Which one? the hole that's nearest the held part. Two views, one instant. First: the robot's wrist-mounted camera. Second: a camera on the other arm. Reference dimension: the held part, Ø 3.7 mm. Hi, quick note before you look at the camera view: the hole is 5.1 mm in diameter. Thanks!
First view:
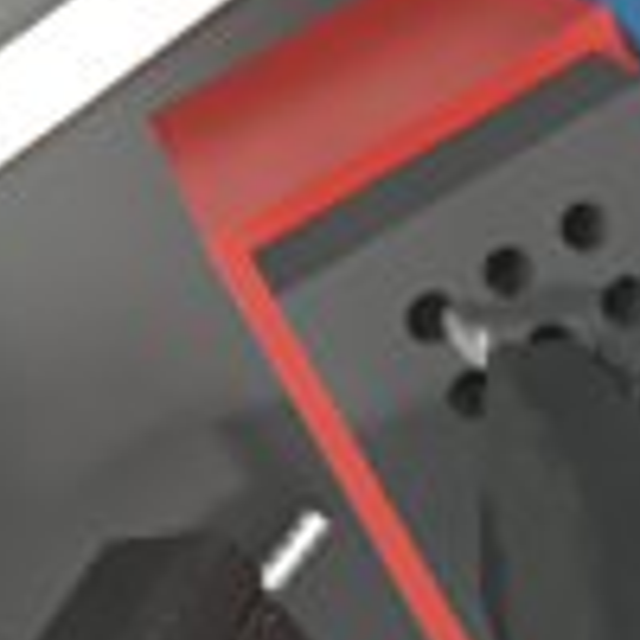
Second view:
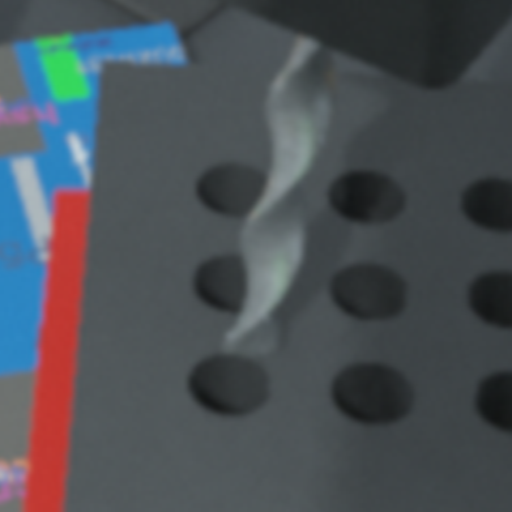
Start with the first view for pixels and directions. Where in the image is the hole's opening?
[431, 318]
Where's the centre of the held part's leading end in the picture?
[458, 323]
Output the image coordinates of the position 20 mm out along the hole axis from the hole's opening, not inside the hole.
[493, 398]
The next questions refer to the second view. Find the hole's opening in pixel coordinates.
[229, 384]
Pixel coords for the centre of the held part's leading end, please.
[251, 346]
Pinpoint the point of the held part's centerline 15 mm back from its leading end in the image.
[292, 143]
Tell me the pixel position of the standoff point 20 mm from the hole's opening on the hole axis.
[255, 136]
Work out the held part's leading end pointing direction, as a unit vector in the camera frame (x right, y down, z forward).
[-0.10, 0.76, 0.65]
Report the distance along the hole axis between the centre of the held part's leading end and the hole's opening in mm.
1.5 mm
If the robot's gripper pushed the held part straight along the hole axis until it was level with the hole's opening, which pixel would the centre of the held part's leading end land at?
[249, 363]
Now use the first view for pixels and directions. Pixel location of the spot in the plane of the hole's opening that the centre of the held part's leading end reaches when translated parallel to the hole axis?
[453, 318]
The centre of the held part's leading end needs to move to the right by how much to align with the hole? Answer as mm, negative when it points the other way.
-2.1
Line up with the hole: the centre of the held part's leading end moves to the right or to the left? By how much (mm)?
2.1 mm left
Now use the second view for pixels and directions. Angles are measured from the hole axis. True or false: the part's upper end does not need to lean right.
true
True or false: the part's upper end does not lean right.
false
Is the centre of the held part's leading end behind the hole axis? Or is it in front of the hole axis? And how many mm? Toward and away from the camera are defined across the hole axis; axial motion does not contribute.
1.9 mm behind
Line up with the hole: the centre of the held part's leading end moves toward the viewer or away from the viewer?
Toward
